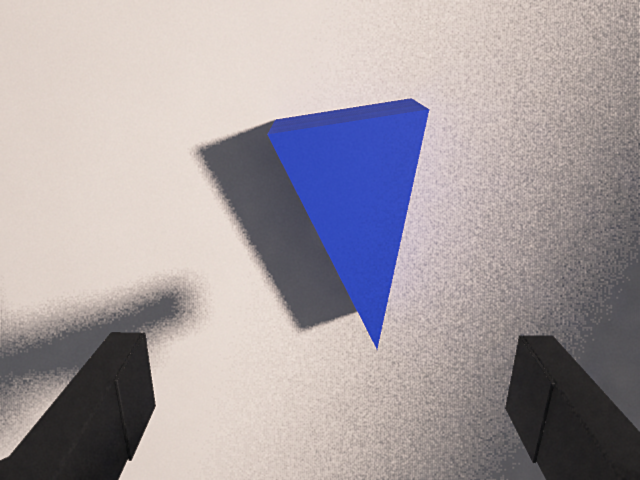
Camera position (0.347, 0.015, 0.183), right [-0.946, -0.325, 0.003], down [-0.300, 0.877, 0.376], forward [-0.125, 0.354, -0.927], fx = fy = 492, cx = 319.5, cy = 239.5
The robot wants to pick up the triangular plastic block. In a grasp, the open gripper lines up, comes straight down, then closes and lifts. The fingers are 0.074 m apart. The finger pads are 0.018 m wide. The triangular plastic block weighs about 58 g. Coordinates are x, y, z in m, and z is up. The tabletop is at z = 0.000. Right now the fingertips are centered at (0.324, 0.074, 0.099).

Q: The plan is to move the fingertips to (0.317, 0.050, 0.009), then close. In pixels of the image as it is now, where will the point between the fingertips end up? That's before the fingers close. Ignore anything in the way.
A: (367, 167)

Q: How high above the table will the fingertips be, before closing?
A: 0.009 m

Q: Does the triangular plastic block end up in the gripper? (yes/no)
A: yes

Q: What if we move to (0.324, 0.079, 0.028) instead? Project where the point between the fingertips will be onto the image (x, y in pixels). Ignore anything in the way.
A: (321, 253)

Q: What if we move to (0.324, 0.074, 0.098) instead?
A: (331, 367)
